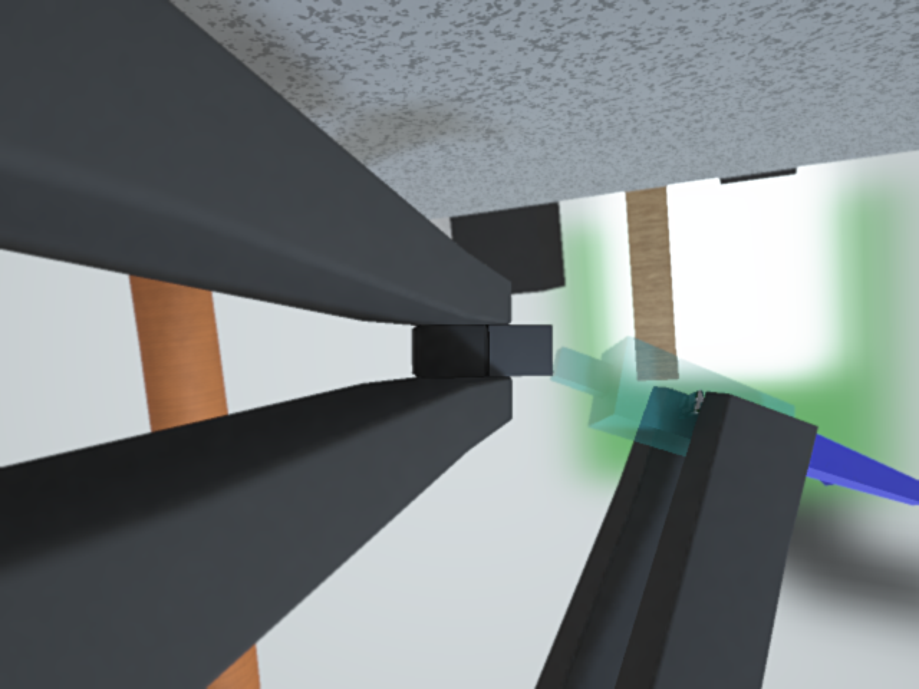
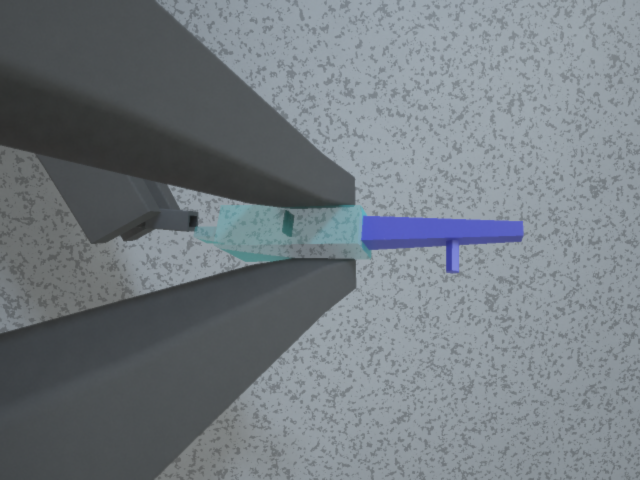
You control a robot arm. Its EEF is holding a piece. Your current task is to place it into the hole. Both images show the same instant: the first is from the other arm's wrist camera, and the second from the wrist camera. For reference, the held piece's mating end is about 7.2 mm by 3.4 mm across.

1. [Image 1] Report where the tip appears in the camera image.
x=555, y=362

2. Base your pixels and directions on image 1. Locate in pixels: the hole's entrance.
x=546, y=349

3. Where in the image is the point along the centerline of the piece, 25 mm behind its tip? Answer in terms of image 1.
x=657, y=399

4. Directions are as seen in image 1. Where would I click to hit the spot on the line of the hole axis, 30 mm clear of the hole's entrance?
x=673, y=348

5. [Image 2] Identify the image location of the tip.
x=200, y=235

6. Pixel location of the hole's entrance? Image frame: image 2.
x=193, y=221

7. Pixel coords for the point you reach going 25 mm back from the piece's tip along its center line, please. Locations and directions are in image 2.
x=268, y=234

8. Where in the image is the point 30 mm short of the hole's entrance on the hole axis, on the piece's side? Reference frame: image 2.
x=282, y=228

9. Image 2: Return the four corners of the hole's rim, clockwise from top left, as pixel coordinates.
x=189, y=215, x=197, y=215, x=196, y=227, x=188, y=227

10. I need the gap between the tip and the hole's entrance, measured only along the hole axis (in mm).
3.7

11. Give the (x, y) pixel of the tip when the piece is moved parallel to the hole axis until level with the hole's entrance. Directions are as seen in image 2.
x=189, y=234

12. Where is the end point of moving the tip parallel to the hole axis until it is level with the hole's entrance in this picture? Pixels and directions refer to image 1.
x=539, y=363

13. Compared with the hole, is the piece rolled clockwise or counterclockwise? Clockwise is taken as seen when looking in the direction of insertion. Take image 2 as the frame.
Clockwise

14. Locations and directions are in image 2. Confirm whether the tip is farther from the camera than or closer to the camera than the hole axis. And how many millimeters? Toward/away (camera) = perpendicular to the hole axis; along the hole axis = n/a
2.8 mm closer

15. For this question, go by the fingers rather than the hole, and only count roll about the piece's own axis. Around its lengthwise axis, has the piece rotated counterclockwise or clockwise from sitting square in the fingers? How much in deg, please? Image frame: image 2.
19 degrees clockwise

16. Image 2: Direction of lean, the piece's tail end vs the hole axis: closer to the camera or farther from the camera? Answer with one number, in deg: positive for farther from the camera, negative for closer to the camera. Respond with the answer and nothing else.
-20

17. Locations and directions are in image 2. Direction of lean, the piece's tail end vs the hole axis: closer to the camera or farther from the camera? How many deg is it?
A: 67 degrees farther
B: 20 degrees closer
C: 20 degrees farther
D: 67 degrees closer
B

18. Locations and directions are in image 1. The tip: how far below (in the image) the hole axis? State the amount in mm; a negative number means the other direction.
+2.8

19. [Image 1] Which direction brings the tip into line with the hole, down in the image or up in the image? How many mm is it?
2.8 mm up
